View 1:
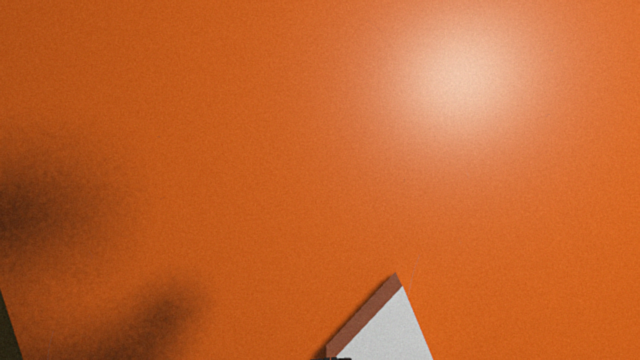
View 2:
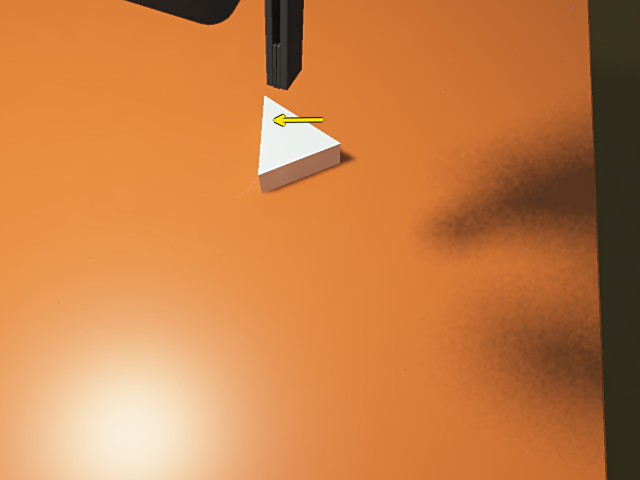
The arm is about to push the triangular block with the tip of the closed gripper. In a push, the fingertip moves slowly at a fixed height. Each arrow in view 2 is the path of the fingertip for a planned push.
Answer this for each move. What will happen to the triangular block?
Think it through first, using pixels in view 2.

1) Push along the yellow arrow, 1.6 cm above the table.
Center of mass: (288, 147)
Path: (322, 119) to (275, 120)
Looking along the push, its line passes 2.5 cm right of the center of mass.
Pushing on the right turns it counterclockwise.
Answer: It slides, and turns counterclockwise by about 25° (seen from above).
